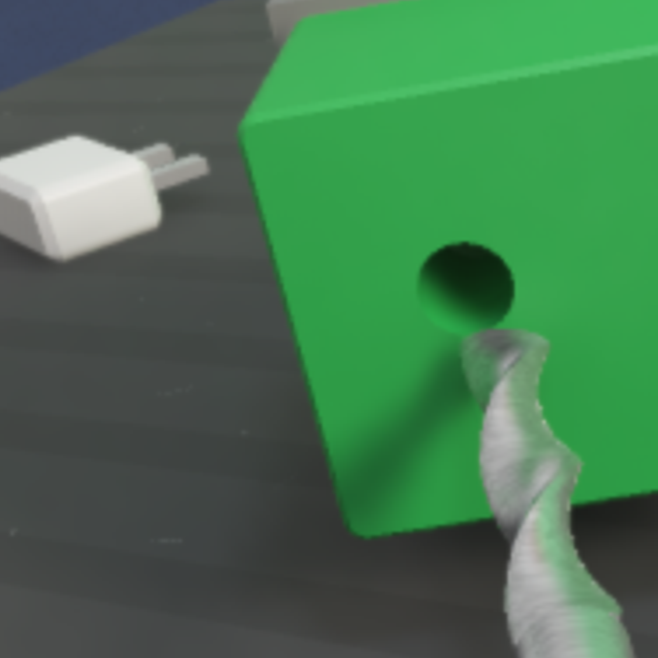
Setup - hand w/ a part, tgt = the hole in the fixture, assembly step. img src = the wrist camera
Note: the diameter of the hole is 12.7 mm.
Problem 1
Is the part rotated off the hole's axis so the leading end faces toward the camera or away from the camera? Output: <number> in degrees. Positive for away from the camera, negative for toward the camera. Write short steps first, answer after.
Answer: Leading end at [504, 346]
50 mm back along its center line: [552, 561]
If it were straight, that would be at [493, 529]
The difference has a component of 28.8 px away from the camera
At about 8.2 px/mm, that's 28.8 / 8.2 = 3.5 mm
Its tail end leans asin(3.5 / 50) = 4° that way, so its leading end points toward the camera
So: -4

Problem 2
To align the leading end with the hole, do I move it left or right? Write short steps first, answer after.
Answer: Leading end at [504, 346], hole at [465, 288]
Gap along the axis ≈ 2.2 mm
Pushed straight in, it lands at [505, 340]
Its miss has a component of 43.7 px right
Scale that way ≈ 7.7 px/mm
Offset = 43.7 / 7.7 = 5.7 mm
So: Left

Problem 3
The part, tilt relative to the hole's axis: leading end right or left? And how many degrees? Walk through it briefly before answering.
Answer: Leading end at [504, 346]
50 mm back along its center line: [552, 561]
If it were straight, that would be at [493, 529]
The difference has a component of 61.8 px right
At about 9.41 px/mm, that's 61.8 / 9.41 = 6.6 mm
Its tail end leans asin(6.6 / 50) = 8° that way, so its leading end points left
So: Left, 8°

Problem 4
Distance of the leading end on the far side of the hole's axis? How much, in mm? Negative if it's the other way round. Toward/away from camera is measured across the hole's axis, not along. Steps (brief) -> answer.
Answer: Leading end at [504, 346], hole at [465, 288]
Gap along the axis ≈ 2.2 mm
Pushed straight in, it lands at [505, 340]
Its miss has a component of 46.8 px away from the camera
Scale that way ≈ 7.17 px/mm
Offset = 46.8 / 7.17 = 6.5 mm
So: +6.5

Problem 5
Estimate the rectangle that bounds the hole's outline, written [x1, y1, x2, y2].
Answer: [416, 242, 514, 334]

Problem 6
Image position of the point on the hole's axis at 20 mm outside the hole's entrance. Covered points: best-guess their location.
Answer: [458, 349]
